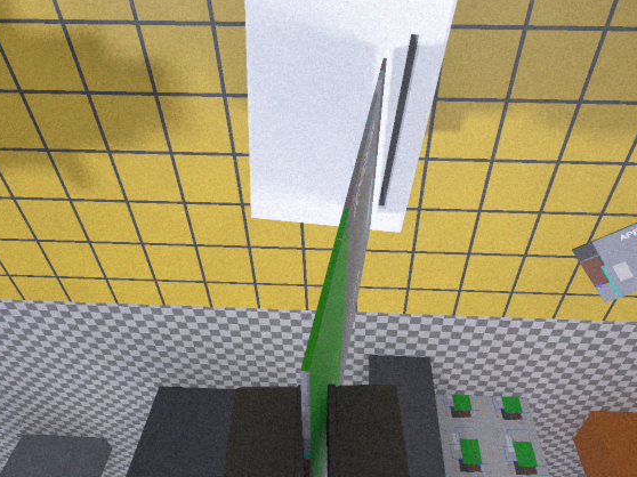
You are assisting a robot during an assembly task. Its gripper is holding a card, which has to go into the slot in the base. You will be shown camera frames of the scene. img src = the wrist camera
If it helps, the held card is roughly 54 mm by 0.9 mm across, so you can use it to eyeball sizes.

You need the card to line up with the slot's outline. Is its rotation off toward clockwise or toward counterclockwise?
It's off toward counterclockwise.
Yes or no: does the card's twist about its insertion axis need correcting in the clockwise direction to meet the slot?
Yes
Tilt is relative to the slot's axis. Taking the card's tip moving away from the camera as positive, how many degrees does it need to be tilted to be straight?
-2°
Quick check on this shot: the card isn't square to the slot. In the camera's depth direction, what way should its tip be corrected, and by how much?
Toward the camera, 2°
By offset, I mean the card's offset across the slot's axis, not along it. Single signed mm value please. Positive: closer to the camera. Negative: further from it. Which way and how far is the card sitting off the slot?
-2
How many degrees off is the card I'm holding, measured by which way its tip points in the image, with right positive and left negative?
7°
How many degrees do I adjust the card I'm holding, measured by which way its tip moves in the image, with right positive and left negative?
-7°
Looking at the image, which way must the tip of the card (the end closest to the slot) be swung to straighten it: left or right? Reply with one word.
left
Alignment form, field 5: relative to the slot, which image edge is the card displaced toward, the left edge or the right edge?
Left edge
